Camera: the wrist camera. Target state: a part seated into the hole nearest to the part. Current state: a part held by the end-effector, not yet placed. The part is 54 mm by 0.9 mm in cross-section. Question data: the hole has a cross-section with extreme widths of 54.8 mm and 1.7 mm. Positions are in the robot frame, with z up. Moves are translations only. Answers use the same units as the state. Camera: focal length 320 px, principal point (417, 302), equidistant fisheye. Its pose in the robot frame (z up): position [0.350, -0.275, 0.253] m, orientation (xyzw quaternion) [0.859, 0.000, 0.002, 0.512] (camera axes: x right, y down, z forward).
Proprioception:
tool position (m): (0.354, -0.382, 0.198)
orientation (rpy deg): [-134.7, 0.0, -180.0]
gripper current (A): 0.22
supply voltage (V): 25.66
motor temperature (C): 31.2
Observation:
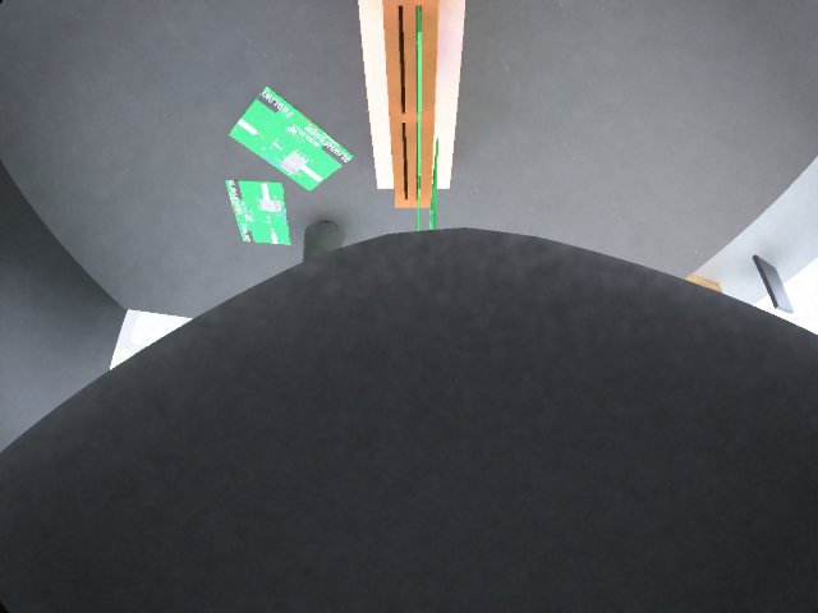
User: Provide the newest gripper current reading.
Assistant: 0.22 A
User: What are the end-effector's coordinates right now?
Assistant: (0.354, -0.382, 0.198)
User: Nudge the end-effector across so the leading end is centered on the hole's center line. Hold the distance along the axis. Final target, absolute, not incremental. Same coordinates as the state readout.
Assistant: (0.339, -0.386, 0.198)
